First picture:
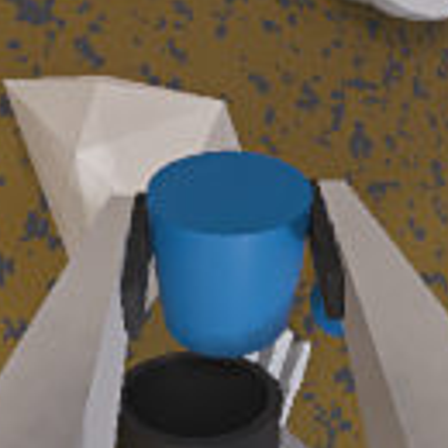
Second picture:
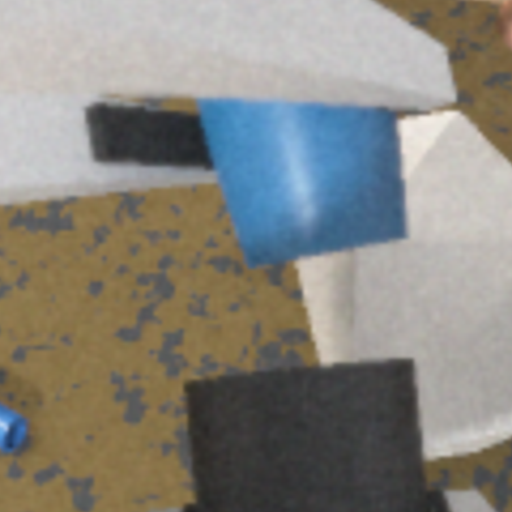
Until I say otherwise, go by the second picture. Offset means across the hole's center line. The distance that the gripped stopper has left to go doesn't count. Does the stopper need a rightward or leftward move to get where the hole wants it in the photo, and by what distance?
Leftward, 5 mm

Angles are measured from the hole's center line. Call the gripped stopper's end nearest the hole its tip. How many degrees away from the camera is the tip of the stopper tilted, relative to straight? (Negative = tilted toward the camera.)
8°

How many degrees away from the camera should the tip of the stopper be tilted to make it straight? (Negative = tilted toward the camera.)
-8°

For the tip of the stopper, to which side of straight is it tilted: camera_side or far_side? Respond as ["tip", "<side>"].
["tip", "far_side"]

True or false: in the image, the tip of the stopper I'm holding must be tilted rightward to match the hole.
False

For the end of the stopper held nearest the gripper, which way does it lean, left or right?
left

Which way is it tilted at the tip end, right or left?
right
